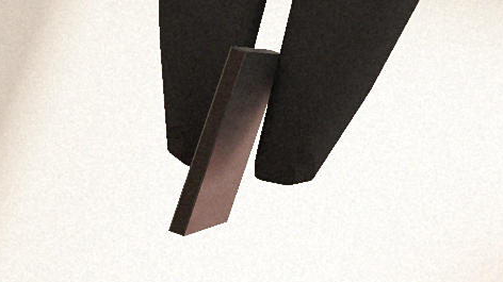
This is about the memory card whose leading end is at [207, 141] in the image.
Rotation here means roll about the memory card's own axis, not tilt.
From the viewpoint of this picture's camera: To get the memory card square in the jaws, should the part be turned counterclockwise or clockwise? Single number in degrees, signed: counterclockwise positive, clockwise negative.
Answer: 8

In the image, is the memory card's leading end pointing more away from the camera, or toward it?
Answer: toward
